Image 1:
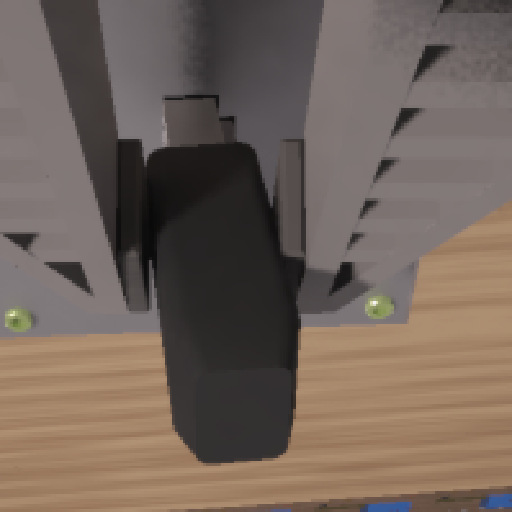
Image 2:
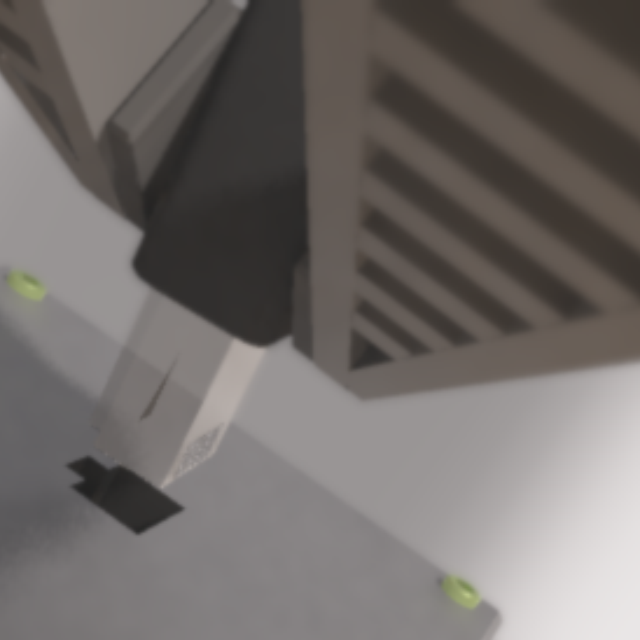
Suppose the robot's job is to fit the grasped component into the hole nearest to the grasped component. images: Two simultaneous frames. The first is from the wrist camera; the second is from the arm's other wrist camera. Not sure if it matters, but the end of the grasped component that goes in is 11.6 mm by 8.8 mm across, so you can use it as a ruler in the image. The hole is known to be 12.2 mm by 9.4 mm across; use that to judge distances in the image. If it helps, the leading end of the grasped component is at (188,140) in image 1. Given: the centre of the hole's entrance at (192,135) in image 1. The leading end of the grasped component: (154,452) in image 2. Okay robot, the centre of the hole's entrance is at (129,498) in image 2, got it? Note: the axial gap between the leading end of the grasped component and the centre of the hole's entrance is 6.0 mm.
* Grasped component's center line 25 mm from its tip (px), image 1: (211,257)
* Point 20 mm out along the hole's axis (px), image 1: (198,235)
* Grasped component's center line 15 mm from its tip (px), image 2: (229,296)
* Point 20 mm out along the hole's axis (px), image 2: (247,304)
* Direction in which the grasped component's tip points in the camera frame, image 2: [-0.43, 0.80, 0.42]
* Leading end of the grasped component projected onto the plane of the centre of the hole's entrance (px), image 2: (119,509)
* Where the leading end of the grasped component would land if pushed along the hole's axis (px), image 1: (187,112)
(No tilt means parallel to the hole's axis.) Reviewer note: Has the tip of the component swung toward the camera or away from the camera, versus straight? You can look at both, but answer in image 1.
The tip has swung 6° away from the camera.
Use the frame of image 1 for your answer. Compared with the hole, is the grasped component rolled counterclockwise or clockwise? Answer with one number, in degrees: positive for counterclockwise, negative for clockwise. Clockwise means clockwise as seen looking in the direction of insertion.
0
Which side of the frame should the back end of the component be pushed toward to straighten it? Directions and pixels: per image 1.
Left
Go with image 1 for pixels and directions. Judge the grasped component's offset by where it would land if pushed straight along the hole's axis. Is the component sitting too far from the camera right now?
No
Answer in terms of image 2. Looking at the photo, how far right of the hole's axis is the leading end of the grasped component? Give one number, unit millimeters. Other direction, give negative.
-0.2
